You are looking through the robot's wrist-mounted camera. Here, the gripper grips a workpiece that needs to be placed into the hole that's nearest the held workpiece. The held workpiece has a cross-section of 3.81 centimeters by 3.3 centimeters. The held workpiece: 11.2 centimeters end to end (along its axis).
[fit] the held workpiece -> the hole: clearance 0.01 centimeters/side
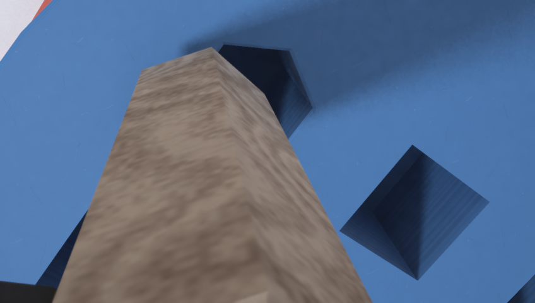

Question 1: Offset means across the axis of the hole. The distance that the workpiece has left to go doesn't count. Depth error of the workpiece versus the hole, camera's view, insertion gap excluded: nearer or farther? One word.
nearer
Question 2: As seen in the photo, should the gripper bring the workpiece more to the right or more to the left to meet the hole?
It should bring it more to the right.
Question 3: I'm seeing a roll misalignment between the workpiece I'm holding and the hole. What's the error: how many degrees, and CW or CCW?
24° CCW
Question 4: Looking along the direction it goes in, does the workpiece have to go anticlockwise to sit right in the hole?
No
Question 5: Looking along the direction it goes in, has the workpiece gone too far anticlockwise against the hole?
Yes
